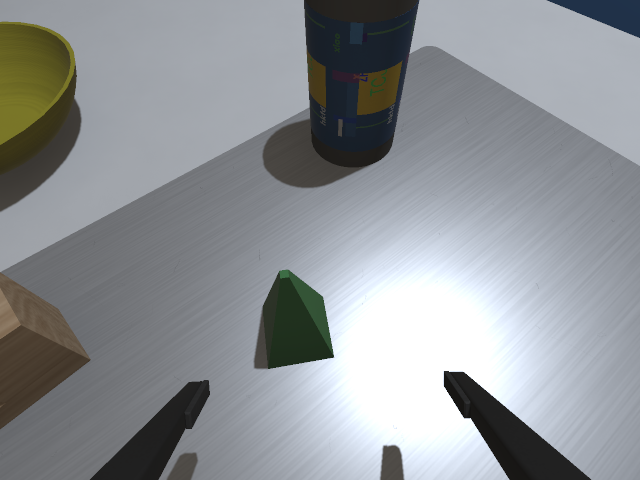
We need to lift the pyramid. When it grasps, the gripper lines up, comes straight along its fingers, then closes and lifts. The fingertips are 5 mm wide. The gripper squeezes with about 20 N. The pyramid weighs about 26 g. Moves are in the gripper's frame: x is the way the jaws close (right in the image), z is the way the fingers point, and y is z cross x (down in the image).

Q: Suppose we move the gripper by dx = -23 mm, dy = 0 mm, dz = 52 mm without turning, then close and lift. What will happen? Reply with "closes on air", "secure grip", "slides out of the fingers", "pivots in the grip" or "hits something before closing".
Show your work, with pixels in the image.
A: Open fingertips: [191, 333] and [359, 326]
Their height above the table: 21 mm
Way in: clear.
The fingers overlap it by 11 mm from their tips.
Width at the pads: 24 mm
Once gripped, the pads press on it about 15° from head-on.
Weight: about 26 g
Center of mass: [294, 318]
The pads can hold that.
Answer: secure grip

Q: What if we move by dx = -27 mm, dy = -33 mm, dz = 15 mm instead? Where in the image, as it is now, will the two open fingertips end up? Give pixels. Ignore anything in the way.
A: [140, 285] and [356, 277]

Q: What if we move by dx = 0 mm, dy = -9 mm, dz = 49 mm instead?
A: [237, 314] and [409, 307]

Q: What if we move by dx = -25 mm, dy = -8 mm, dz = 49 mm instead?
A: [184, 318] and [355, 312]

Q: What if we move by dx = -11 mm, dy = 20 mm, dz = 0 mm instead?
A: [183, 441] and [412, 432]

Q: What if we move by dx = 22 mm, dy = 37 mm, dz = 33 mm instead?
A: [286, 424] and [468, 417]

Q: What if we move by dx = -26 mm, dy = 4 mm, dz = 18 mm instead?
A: [158, 375] and [362, 367]

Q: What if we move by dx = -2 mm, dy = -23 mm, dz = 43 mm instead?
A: [227, 288] and [407, 281]

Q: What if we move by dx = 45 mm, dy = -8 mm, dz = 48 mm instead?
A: [334, 314] and [506, 307]
